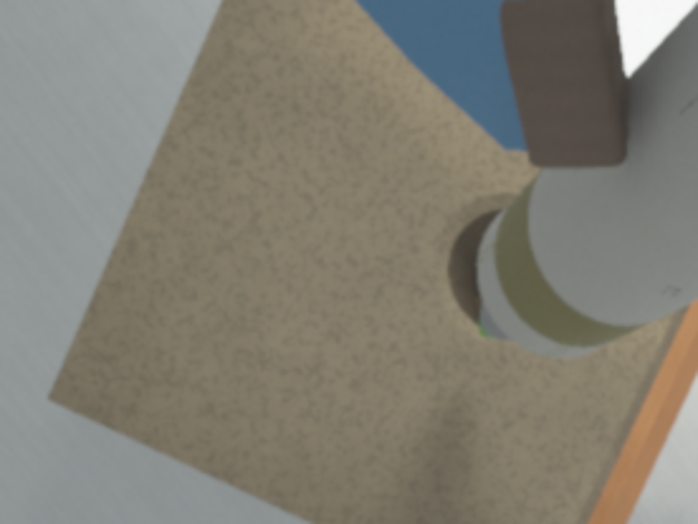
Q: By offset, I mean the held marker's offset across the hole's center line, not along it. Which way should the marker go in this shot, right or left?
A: It should go right.

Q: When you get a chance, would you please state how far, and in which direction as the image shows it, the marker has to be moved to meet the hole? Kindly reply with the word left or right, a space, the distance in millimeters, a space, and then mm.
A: right 2.1 mm

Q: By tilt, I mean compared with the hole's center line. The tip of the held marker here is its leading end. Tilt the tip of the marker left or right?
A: Right

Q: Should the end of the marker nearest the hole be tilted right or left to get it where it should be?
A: right

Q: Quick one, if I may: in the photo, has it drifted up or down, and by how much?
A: Down, 11.1 mm
